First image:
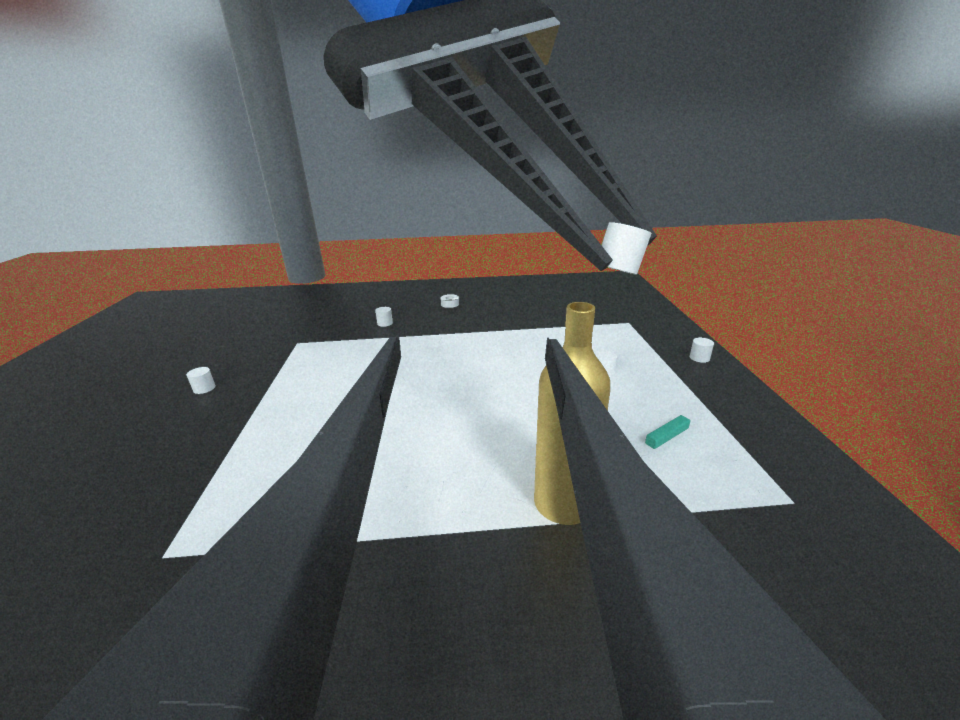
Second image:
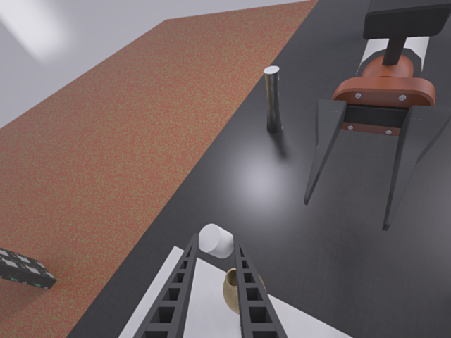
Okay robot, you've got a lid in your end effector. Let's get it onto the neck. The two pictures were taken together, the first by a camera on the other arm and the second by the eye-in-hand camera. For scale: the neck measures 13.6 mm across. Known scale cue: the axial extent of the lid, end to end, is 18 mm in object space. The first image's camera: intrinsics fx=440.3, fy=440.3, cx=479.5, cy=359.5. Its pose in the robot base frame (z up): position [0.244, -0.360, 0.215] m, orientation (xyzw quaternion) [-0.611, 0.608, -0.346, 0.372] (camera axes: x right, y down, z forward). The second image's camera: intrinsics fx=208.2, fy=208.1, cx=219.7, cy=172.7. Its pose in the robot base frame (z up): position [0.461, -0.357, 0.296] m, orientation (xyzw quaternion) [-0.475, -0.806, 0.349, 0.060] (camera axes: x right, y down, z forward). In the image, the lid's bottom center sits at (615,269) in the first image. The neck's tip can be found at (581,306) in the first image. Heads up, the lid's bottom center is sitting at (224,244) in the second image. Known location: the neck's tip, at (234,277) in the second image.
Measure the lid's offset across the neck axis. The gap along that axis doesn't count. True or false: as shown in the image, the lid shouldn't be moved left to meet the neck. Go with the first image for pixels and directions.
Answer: False
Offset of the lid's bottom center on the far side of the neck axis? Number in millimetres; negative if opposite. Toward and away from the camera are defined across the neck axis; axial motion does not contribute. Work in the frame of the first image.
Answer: -9
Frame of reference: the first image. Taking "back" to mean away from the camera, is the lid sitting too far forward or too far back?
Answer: too far forward
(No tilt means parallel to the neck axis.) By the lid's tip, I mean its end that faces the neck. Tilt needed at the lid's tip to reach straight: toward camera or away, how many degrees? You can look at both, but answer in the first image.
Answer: Away, 17°
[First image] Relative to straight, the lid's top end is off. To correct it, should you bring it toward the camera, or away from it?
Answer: toward
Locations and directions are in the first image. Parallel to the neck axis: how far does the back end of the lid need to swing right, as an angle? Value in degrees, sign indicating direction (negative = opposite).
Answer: -12
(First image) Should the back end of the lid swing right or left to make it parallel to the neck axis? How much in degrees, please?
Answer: 12° left
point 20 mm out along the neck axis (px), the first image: (584,266)
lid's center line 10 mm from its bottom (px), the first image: (623,246)
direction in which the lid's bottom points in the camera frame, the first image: [-0.25, 0.93, 0.26]
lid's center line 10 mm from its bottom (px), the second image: (215,240)
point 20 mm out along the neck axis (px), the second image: (228,270)
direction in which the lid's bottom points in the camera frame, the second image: [0.57, 0.50, 0.66]
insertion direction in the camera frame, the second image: [0.24, 0.62, 0.75]
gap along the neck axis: 22 mm
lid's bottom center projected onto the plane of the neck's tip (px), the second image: (230,255)
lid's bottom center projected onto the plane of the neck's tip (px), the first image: (610,316)
